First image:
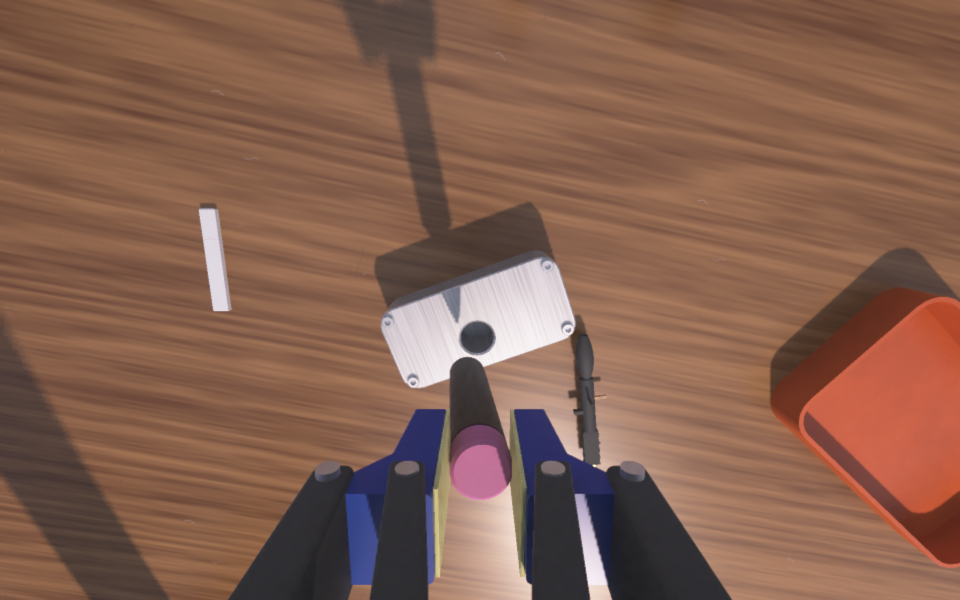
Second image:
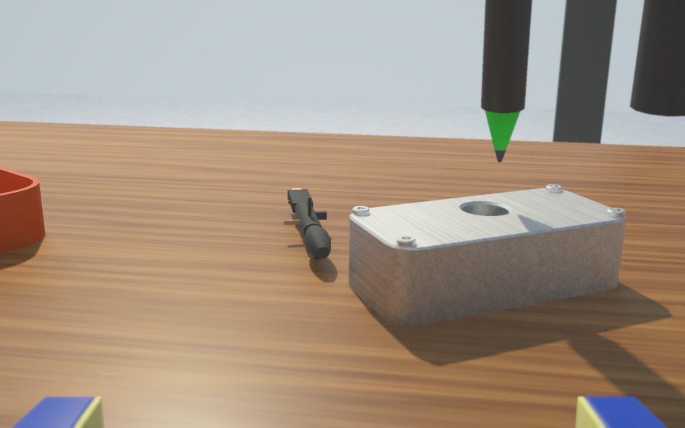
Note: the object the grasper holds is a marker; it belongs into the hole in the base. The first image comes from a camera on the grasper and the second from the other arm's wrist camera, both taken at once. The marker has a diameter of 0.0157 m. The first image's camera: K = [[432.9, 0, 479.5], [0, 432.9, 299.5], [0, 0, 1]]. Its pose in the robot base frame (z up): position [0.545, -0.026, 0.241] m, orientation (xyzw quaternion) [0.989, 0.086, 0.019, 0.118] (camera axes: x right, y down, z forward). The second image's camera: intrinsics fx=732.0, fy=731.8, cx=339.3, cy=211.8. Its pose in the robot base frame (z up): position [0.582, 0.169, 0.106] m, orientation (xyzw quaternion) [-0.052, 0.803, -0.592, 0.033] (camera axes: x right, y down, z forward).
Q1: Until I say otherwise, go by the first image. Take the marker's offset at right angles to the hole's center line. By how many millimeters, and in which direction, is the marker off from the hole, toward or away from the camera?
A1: 7 mm away from the camera
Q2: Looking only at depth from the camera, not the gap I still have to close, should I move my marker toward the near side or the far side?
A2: Toward the near side.
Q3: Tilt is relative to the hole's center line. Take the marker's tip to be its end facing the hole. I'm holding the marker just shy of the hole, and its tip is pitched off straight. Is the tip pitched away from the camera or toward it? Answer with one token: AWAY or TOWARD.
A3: AWAY
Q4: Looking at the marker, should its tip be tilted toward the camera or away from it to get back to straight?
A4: toward
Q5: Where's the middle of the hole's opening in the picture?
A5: [477, 338]
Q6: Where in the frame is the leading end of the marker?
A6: [465, 362]
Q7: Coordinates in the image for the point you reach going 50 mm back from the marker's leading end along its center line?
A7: [470, 395]
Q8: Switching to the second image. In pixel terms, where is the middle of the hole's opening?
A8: [485, 208]
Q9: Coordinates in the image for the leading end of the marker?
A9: [499, 161]
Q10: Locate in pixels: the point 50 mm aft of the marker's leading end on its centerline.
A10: [507, 26]
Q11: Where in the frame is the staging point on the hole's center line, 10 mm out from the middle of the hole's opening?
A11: [487, 182]
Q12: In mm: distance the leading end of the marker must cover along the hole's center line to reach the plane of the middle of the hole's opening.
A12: 16 mm
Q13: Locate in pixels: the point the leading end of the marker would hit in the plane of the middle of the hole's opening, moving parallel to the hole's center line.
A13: [496, 203]
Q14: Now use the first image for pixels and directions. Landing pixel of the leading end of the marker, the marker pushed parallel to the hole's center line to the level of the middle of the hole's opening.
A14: [465, 350]
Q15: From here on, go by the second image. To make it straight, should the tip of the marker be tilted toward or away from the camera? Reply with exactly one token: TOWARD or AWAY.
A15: TOWARD
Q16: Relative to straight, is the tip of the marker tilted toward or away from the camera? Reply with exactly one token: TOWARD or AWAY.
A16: AWAY
